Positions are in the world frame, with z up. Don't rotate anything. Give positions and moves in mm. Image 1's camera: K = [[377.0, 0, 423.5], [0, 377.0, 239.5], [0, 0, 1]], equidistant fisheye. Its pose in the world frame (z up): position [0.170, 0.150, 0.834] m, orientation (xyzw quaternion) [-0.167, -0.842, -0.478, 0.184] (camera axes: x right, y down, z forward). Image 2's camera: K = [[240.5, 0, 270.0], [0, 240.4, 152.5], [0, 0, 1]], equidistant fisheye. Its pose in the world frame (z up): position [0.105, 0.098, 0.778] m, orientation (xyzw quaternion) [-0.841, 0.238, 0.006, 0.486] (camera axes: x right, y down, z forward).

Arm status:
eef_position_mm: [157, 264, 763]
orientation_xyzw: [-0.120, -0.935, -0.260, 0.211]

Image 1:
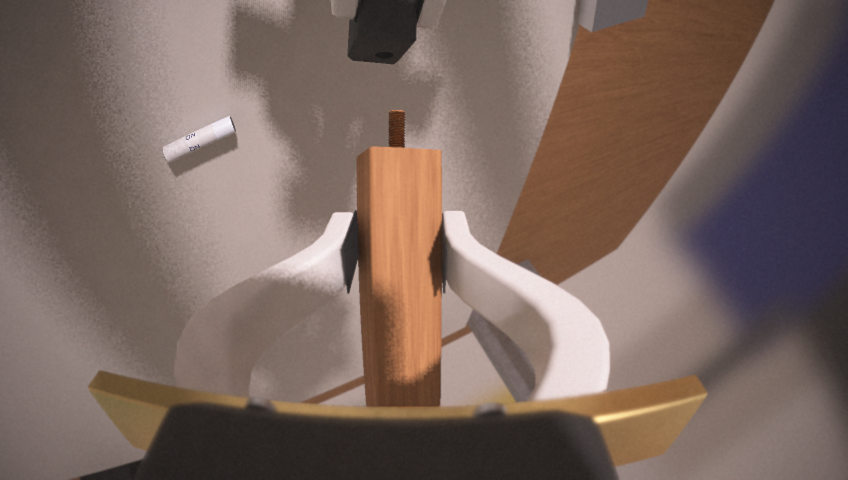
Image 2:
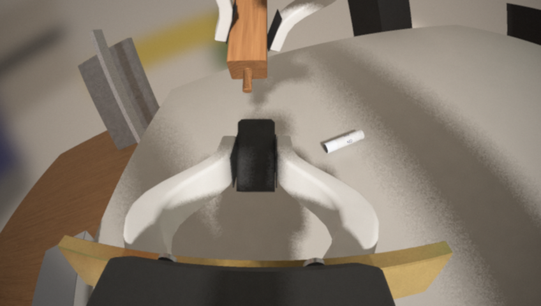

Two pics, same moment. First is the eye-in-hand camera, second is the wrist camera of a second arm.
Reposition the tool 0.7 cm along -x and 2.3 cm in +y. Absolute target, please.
[150, 287, 763]
